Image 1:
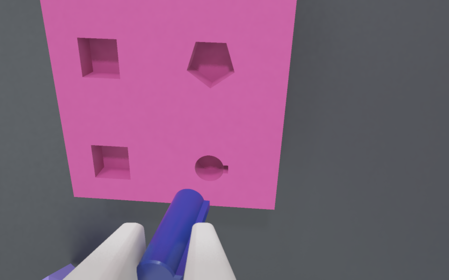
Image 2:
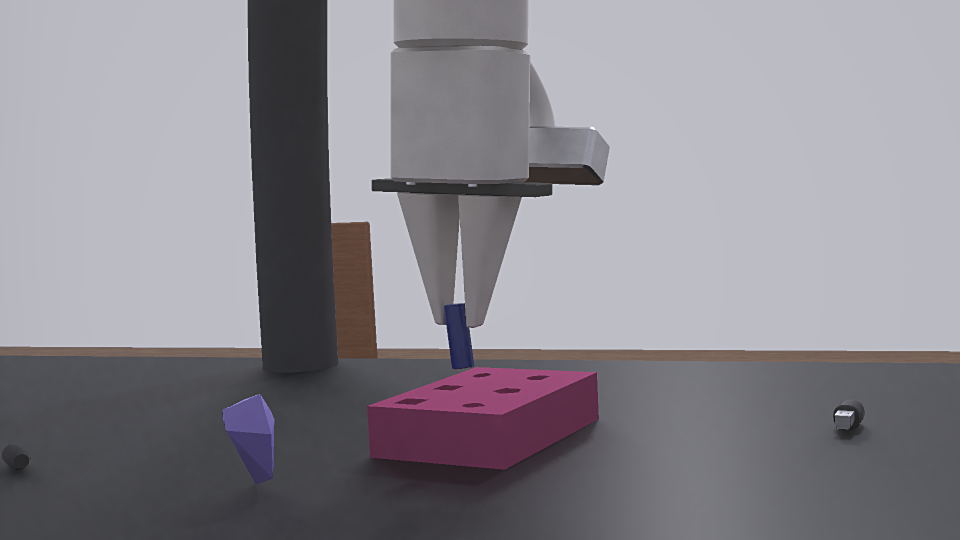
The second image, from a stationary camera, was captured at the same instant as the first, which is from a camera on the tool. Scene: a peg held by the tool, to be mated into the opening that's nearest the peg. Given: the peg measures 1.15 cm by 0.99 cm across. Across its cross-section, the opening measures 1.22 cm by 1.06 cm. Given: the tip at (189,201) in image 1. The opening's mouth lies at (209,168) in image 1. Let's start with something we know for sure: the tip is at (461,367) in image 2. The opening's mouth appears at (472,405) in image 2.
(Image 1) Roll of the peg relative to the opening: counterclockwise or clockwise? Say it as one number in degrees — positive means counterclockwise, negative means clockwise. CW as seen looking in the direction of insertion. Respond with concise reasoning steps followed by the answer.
Across its tip, its midline runs from (173,199) to (206,202)
Matched to the opening, that would run from (173,199) to (206,203)
So it's rolled about 2° counterclockwise
Answer: 2
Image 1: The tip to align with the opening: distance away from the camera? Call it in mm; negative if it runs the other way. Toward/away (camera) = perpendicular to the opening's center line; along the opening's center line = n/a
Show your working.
Image 1: tip at (189,201), opening at (209,168)
Image 2: tip at (461,367), opening at (472,405)
Let g be the gap along the axis, d the offset away from image 1's camera, and s the offset to the right in image 1
s ≈ -3.6 mm
In image 1 it looks 11.5 mm out along the axis: 0.49 g + 0.87 d + 0.03 s = 11.5
In image 2 it looks 18.9 mm out along the axis: 0.98 g - 0.15 d - 0.13 s = 18.9
Solving: g = 19.2 mm, d = 2.5 mm
Answer: -2.5
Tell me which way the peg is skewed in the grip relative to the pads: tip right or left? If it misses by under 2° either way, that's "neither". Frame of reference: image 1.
right
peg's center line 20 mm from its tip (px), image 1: (170,243)
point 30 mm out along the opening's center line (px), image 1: (197,218)
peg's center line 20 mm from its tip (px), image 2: (456,328)
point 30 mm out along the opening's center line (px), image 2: (469,346)
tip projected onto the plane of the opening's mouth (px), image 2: (463,405)
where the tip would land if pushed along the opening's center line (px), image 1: (198,171)
